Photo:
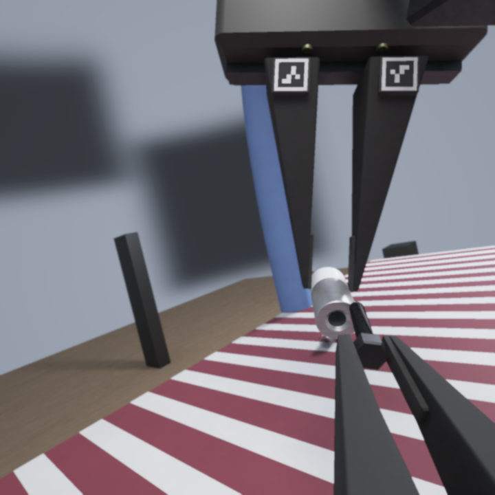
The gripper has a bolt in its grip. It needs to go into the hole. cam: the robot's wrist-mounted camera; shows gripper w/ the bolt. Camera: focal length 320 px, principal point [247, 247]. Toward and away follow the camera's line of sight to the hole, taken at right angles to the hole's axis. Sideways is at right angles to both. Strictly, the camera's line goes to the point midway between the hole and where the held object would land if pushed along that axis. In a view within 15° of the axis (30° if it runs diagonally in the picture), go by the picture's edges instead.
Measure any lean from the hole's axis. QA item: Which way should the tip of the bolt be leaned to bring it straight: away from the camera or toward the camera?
The tip should be leaned 9° toward the camera.
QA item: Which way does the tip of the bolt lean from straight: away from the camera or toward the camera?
The tip leans 9° away from the camera.
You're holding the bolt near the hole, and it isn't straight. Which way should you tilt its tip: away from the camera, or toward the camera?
toward
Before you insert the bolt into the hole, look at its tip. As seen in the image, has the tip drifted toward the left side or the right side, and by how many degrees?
The right side, 3 degrees
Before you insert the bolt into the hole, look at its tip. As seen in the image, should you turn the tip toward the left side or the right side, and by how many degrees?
The left side, 3 degrees
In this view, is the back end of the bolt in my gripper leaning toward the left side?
Yes
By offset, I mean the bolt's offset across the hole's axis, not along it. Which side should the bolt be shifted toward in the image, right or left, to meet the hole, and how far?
Left, 8.9 mm
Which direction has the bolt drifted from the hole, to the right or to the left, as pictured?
It has drifted to the right.
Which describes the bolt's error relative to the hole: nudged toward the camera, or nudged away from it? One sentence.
It's nudged toward the camera.
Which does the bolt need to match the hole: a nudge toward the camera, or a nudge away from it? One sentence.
It needs a nudge away from the camera.
